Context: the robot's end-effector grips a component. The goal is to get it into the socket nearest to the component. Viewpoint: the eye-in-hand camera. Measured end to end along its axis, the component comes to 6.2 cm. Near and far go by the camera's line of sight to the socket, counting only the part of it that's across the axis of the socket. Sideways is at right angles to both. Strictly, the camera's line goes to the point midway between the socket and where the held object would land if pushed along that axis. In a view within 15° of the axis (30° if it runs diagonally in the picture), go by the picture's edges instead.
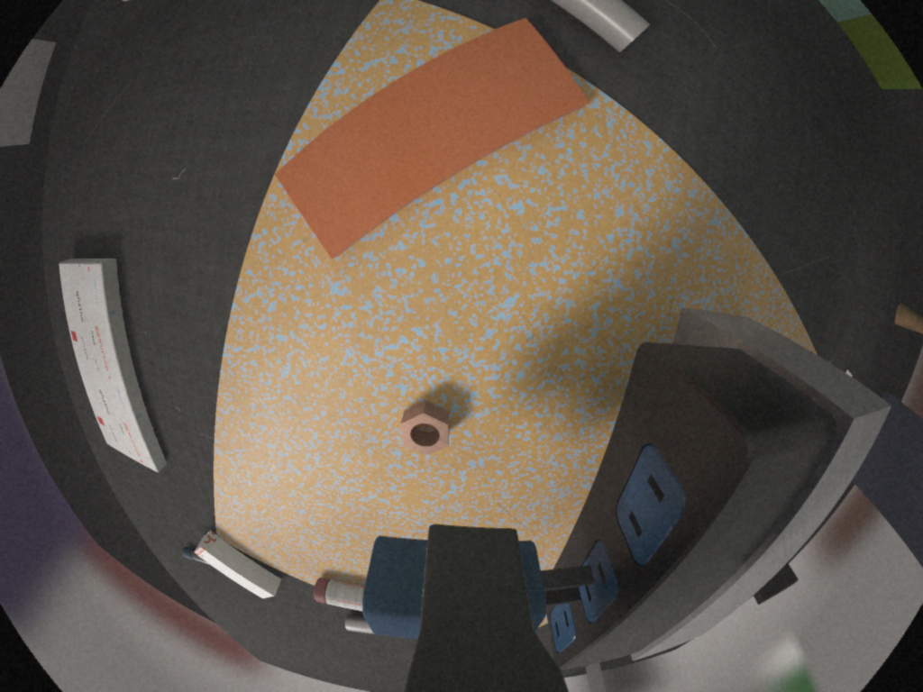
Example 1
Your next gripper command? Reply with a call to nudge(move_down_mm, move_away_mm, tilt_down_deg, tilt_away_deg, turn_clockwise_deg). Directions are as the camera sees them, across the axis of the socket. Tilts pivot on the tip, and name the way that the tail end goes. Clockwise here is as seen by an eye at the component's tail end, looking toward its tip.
nudge(0.3, -0.1, 0, 0, 0)
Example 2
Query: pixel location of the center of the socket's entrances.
(594,583)
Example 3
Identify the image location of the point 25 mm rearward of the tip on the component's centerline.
(504,591)
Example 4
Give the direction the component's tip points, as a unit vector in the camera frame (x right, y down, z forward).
[1.00, 0.05, 0.02]
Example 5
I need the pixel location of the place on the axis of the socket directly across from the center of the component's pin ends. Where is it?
(585,584)
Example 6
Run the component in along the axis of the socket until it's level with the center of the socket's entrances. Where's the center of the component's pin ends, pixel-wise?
(594,582)
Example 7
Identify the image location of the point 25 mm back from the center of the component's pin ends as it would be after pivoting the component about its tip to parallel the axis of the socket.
(504,591)
